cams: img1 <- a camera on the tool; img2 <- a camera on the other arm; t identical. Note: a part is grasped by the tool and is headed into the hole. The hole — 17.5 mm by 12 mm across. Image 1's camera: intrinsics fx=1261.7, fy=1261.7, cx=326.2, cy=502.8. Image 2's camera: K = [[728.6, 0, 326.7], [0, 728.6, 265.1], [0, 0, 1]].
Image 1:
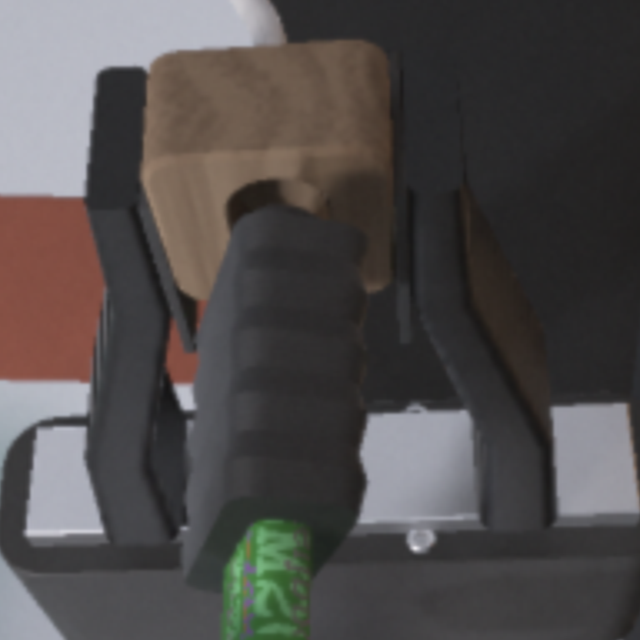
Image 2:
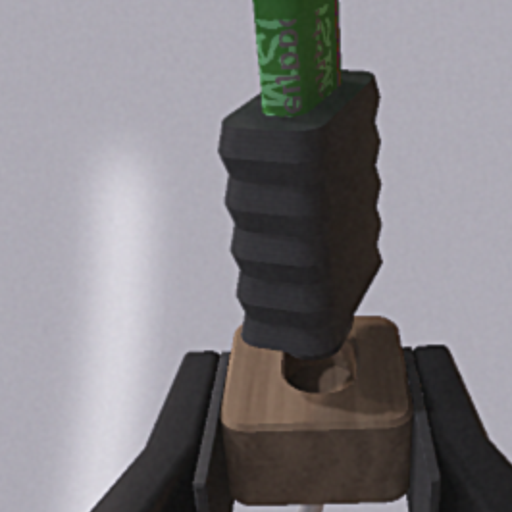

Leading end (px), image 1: (278, 241)
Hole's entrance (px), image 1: (280, 226)
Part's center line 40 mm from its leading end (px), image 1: (266, 552)
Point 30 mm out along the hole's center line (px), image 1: (279, 446)
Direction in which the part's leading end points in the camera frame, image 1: [0.02, -0.92, 0.39]
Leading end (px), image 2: (319, 334)
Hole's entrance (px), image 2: (320, 358)
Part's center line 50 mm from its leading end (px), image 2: (299, 21)
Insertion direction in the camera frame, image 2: [0.02, 0.88, 0.48]
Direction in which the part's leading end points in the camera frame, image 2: [0.05, 0.87, 0.48]
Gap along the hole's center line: 0.003 m
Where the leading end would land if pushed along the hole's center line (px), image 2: (320, 351)
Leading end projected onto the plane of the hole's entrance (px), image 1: (278, 216)
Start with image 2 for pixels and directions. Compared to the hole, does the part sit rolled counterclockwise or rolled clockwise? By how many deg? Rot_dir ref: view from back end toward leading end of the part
Clockwise, 20 deg
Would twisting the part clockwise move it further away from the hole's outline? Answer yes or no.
Yes
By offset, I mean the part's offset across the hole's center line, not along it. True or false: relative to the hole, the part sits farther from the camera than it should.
True
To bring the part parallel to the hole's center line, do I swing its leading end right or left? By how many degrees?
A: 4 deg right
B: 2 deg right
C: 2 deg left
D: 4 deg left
C
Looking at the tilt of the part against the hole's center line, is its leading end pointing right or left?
Right
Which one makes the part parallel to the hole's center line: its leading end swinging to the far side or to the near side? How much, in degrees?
0 deg
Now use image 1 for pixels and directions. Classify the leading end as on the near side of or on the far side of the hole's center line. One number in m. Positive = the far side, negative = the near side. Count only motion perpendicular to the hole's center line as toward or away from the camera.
-0.002
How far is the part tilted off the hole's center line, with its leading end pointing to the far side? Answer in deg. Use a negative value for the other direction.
0
